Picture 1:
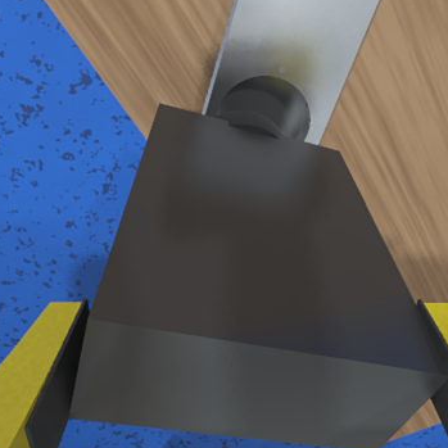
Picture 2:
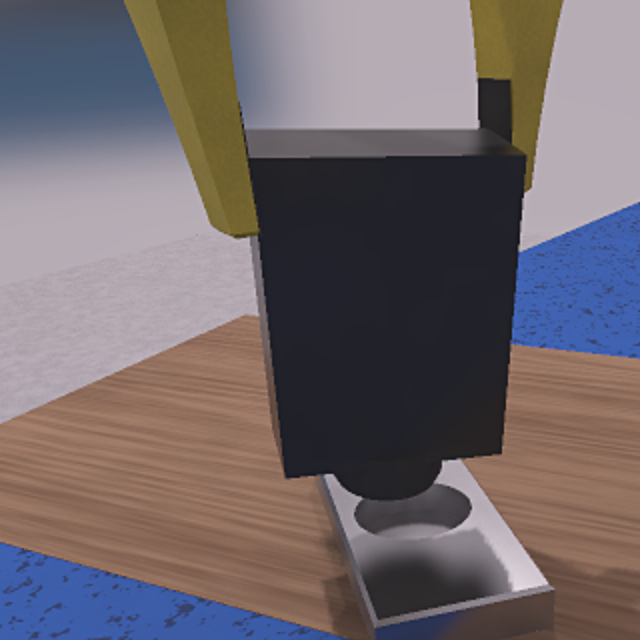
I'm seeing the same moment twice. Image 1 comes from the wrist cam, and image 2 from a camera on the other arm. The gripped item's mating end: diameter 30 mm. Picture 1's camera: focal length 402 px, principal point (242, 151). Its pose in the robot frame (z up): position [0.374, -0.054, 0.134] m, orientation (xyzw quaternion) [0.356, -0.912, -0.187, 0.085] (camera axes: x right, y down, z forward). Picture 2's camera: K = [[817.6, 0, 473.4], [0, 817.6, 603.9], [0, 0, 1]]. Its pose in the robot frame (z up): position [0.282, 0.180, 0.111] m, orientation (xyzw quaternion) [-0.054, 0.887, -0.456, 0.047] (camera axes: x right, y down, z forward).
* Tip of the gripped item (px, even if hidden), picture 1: (239, 147)
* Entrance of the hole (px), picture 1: (263, 122)
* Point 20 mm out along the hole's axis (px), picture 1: (267, 143)
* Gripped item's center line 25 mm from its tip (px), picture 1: (242, 192)
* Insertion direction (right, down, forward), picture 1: [-0.02, -0.40, 0.92]
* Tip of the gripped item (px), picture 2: (386, 473)
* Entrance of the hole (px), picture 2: (413, 509)
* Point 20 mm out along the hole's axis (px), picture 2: (407, 445)
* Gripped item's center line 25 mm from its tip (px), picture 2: (385, 388)
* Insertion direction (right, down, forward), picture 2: [0.04, 0.81, 0.58]
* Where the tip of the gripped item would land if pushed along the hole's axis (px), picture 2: (391, 523)
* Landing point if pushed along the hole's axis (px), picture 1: (238, 130)
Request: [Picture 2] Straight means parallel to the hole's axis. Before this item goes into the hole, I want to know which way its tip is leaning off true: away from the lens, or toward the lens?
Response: Away from the lens
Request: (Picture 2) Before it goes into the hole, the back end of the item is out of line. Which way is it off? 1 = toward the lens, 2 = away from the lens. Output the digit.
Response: 1
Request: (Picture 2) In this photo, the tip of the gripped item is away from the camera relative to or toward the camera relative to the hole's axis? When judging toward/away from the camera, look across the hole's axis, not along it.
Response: Toward
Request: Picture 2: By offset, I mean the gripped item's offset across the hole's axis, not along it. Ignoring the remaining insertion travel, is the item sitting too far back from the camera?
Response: No.
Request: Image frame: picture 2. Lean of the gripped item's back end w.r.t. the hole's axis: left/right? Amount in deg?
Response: 4.4° right
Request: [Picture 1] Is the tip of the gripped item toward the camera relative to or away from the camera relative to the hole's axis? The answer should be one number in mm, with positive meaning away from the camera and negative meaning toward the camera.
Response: 2.2
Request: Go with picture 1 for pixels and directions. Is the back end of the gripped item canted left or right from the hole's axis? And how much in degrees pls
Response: 0.5° right
